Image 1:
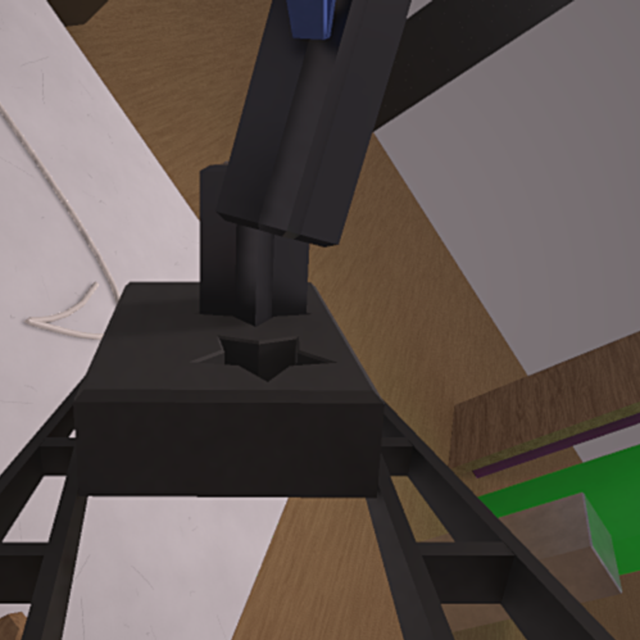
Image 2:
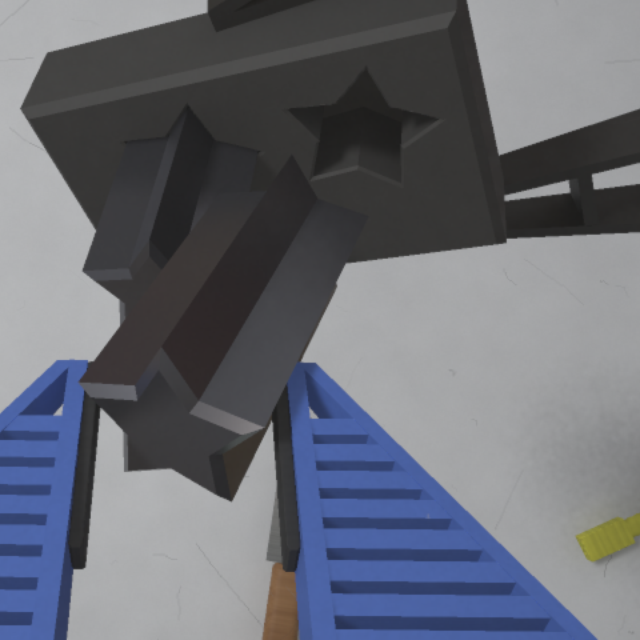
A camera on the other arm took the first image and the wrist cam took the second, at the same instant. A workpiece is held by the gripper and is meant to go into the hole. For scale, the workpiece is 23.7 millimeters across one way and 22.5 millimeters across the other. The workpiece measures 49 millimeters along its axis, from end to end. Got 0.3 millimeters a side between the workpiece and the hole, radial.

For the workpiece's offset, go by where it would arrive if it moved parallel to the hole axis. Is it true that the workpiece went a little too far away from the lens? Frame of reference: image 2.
Yes

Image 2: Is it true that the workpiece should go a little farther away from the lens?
No

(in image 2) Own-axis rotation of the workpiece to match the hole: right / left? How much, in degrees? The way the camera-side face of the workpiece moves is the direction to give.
4° right

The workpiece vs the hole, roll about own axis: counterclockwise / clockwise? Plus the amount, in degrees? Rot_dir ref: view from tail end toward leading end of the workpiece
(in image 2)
4° counterclockwise

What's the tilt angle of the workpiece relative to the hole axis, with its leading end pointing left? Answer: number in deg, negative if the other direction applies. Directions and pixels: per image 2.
-12

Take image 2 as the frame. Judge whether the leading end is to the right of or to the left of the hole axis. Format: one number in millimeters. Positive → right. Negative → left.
-8.5

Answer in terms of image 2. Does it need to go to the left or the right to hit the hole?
right

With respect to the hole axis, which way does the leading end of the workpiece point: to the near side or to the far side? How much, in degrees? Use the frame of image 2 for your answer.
11° to the far side
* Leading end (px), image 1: [272, 233]
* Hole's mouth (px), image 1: [261, 354]
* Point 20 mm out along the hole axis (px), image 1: [264, 247]
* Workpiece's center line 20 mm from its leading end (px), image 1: [302, 127]
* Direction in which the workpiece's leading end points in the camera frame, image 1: [-0.26, 0.95, 0.16]
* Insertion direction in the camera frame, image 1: [0.00, 0.96, 0.29]
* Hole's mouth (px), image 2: [360, 134]
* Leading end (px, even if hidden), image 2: [294, 221]
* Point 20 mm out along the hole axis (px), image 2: [351, 218]
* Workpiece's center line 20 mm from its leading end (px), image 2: [250, 295]
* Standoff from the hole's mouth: 21.1 mm
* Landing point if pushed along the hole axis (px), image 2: [308, 134]
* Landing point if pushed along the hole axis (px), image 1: [268, 339]

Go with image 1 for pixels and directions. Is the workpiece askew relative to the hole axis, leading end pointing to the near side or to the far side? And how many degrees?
9° to the near side

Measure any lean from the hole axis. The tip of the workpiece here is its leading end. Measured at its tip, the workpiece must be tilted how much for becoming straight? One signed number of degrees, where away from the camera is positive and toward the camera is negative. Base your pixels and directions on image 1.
+9°
